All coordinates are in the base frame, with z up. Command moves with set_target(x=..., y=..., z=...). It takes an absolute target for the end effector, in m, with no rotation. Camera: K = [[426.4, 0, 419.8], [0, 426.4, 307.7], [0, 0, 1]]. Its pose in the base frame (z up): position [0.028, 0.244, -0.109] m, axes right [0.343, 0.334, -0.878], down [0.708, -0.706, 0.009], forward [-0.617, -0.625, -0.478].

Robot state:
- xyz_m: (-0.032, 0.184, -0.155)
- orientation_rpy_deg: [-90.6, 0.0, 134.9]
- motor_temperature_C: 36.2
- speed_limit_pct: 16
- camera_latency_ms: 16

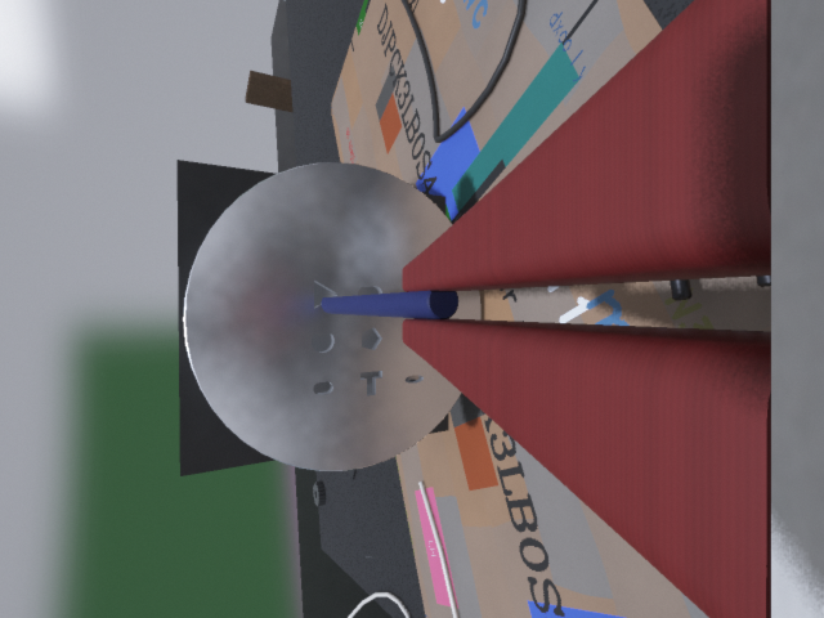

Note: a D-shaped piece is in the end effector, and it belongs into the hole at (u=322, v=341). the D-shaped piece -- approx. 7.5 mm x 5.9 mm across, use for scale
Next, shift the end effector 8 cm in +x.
set_target(x=0.048, y=0.184, z=-0.155)

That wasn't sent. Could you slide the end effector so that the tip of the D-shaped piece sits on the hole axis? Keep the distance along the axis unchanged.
set_target(x=-0.022, y=0.174, z=-0.153)

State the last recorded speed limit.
16%
